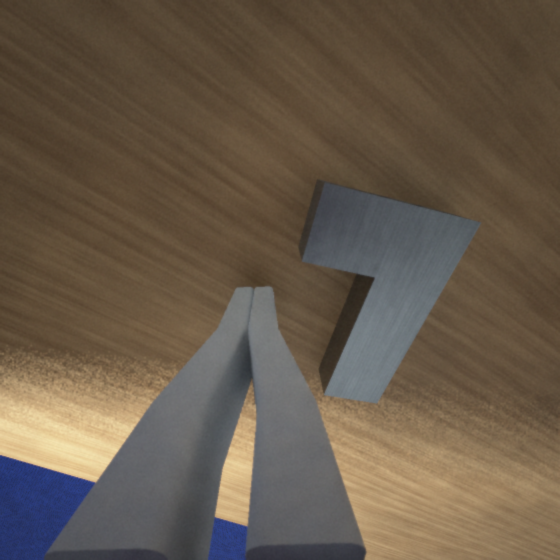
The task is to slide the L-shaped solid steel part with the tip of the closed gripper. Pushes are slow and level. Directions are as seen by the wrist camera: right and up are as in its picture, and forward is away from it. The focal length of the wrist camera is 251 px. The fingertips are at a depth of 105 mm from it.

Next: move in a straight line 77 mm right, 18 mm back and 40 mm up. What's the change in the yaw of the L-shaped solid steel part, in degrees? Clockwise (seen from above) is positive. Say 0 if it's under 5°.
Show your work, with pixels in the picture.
The push goes from (255, 312) to (472, 204).
In the picture, it goes mostly right.
The center of mass is at (374, 294).
The push's line passes above the center of mass.
Pushing right, above the center of mass, turns it clockwise.
Answer: 65

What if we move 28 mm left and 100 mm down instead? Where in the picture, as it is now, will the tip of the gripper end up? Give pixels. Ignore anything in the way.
(189, 552)

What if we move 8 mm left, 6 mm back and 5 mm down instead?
(233, 326)
